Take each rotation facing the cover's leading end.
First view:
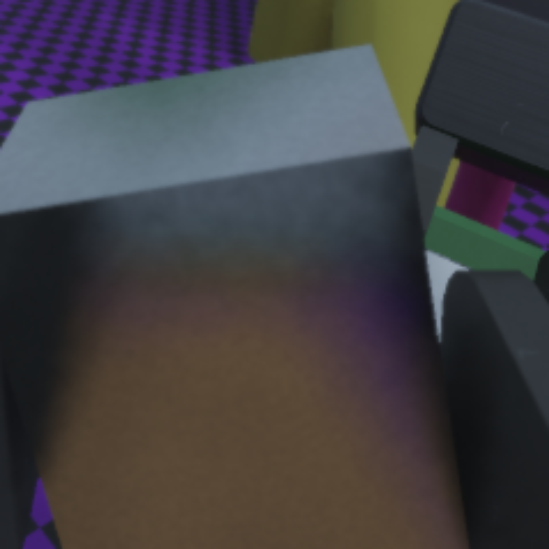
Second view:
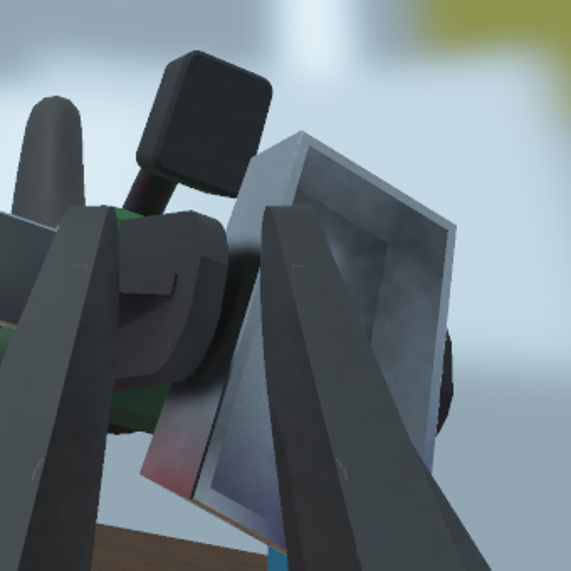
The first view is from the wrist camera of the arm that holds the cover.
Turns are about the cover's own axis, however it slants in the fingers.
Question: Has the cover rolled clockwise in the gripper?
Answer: Yes

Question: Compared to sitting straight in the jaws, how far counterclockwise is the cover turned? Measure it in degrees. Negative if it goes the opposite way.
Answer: -10
